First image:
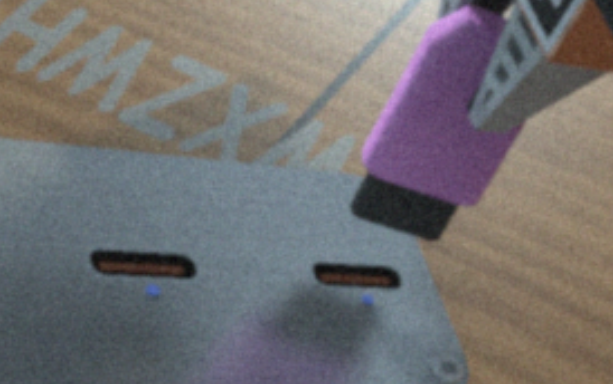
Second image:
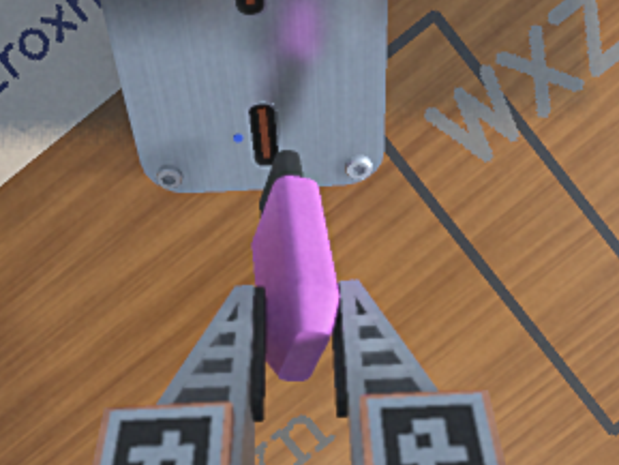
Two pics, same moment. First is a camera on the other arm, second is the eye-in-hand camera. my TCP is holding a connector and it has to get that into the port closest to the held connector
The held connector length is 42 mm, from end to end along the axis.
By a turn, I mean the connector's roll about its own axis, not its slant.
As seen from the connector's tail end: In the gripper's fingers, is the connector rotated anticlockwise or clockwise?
Clockwise
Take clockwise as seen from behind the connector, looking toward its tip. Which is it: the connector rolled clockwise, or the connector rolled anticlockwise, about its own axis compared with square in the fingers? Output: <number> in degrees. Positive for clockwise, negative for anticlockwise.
+20
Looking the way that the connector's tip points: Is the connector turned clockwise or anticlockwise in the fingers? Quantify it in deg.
20° clockwise
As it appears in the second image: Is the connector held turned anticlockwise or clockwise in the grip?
Clockwise
